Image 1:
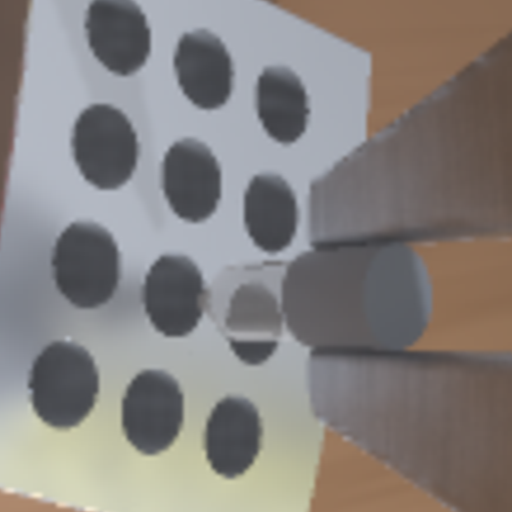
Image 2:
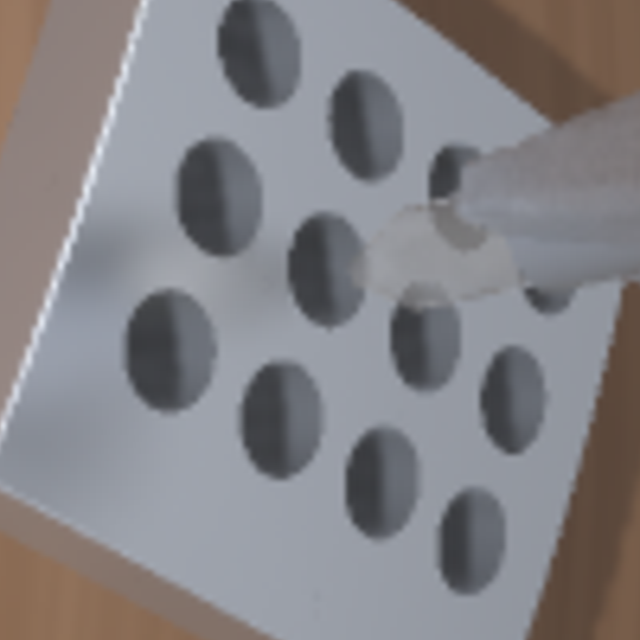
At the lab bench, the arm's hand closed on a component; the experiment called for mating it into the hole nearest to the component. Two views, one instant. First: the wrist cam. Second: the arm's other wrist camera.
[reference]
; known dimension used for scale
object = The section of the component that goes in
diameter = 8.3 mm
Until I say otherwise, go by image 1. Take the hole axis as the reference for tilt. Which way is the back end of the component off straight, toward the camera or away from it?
Toward the camera, by 5°.

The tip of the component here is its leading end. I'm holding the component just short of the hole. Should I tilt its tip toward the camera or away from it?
Toward the camera.

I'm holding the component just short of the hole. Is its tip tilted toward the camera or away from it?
Away from the camera.

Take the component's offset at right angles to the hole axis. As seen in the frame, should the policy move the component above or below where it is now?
Above

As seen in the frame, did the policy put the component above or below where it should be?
Below
